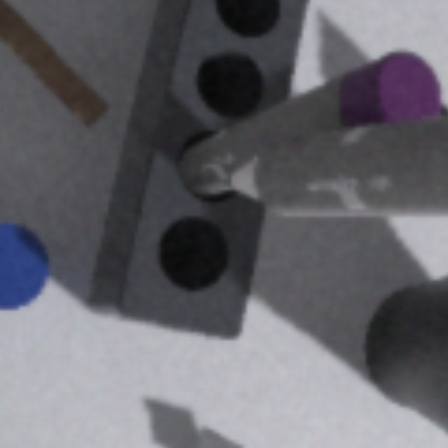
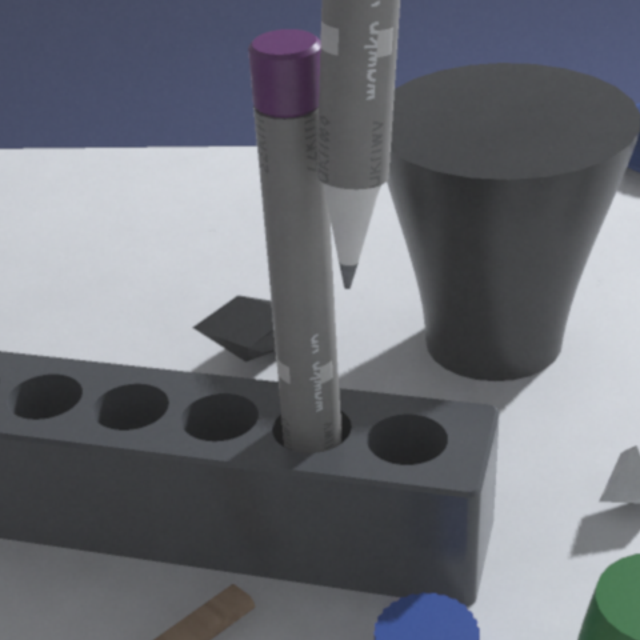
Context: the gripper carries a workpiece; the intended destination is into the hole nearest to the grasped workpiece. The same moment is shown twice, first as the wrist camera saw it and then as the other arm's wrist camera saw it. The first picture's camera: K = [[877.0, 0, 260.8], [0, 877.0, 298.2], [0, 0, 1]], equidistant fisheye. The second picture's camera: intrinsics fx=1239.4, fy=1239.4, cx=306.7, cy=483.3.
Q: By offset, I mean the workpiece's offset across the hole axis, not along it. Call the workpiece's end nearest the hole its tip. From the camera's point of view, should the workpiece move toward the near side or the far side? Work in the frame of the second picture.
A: Toward the far side.
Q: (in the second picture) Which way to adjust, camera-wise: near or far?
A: Far.
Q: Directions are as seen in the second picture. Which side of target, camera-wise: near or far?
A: Near.
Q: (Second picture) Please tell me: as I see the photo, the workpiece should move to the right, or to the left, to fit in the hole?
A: To the right
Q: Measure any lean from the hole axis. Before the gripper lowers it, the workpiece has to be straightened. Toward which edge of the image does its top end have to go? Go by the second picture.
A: Left
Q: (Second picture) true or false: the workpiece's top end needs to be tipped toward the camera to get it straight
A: true
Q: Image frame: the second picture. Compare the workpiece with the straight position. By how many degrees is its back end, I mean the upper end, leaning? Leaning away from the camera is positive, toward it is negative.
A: +6°
